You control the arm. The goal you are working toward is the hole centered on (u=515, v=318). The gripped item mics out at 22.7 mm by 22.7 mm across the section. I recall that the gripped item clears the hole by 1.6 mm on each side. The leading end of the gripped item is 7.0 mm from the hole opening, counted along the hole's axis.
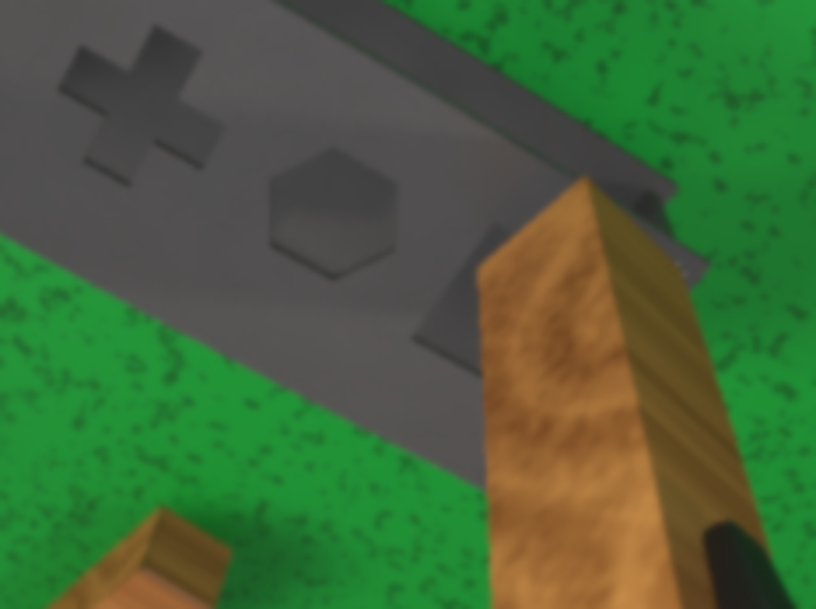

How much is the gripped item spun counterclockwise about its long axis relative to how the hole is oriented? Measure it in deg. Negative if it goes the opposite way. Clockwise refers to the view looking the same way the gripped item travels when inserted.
-12
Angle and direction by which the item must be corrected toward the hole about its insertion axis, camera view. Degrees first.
12° counterclockwise
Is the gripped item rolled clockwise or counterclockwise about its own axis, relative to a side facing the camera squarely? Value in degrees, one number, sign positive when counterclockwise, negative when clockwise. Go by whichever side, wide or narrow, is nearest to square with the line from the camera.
33
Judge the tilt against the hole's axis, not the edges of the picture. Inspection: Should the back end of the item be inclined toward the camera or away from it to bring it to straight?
The back end should be inclined 3° toward the camera.
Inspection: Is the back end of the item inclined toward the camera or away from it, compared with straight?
The back end is inclined 3° away from the camera.
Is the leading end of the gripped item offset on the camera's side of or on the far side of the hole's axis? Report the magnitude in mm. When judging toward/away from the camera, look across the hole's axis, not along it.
Camera's side, 12.2 mm
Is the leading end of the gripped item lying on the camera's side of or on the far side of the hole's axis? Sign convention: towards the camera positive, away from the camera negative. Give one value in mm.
12.2
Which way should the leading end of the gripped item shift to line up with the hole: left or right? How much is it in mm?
Left, 11.6 mm
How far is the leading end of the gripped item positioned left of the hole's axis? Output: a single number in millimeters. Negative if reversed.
-11.6
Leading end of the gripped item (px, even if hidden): x=579, y=263
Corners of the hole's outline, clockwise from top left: x=494, y=222, x=622, y=298, x=535, y=407, x=410, y=338
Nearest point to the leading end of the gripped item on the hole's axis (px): x=517, y=339
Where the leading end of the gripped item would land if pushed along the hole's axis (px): x=575, y=244
